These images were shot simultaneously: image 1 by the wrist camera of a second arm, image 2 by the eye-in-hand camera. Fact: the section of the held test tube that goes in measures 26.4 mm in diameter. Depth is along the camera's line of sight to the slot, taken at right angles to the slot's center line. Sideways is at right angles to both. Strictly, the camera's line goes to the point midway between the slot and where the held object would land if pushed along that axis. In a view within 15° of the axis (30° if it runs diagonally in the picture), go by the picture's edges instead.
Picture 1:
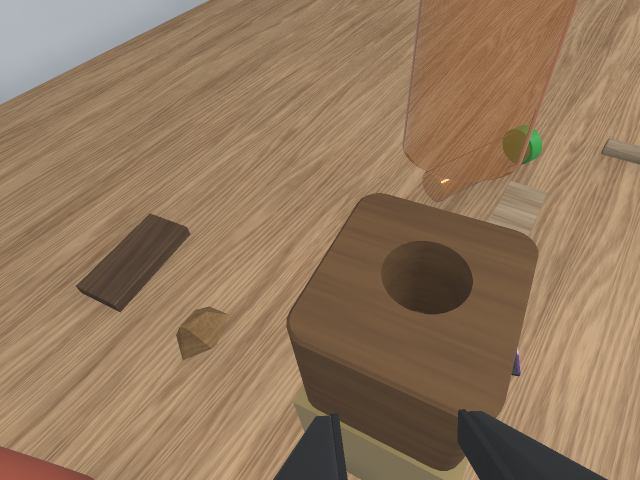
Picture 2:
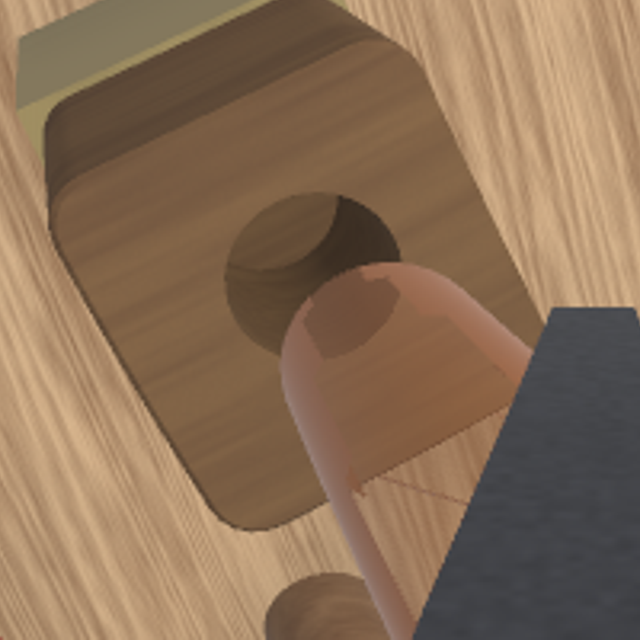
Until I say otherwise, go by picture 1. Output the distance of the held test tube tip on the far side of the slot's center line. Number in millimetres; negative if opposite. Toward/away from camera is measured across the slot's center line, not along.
3.6
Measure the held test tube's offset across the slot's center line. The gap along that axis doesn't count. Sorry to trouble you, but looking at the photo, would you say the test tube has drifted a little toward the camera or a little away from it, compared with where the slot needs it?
away
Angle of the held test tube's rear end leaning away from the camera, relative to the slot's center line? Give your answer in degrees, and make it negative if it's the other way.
8
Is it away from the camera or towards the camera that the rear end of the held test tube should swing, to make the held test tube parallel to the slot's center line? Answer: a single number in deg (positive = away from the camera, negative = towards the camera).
-8
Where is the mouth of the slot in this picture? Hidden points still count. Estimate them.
(426, 275)
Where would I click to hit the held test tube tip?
(459, 152)
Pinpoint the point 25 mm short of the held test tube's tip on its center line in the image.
(486, 35)
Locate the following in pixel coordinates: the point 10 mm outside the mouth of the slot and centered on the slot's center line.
(430, 255)
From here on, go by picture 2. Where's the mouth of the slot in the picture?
(314, 278)
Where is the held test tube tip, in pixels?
(387, 364)
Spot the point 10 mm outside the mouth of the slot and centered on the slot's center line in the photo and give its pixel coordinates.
(328, 300)
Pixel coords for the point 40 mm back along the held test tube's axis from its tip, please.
(468, 475)
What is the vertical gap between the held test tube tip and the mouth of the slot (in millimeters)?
44.6 mm
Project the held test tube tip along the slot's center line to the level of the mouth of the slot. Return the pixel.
(311, 253)
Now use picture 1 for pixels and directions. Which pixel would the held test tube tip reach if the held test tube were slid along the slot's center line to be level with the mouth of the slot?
(434, 267)
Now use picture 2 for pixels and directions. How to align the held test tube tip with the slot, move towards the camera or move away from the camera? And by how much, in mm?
Away, 3.7 mm
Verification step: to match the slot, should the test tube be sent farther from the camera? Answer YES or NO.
YES
